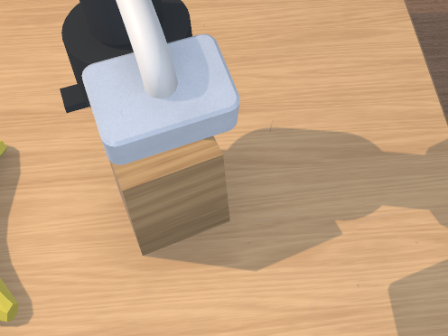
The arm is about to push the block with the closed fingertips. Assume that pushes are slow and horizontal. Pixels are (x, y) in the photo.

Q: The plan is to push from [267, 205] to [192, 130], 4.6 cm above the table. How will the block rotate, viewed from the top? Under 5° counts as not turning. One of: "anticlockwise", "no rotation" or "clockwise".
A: anticlockwise
